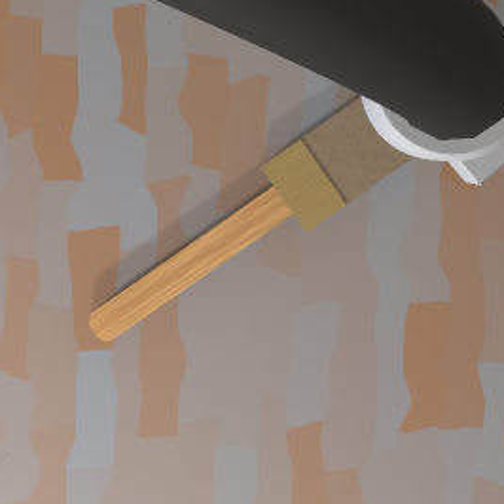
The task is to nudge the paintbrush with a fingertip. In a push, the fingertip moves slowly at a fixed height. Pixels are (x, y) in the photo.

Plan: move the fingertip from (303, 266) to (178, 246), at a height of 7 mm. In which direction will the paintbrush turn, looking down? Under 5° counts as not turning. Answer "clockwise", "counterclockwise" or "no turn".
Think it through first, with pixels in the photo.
In the photo, it goes mostly left.
The center of mass is at (272, 206).
The push's line passes below the center of mass.
Pushing left, below the center of mass, turns it clockwise.
Answer: clockwise
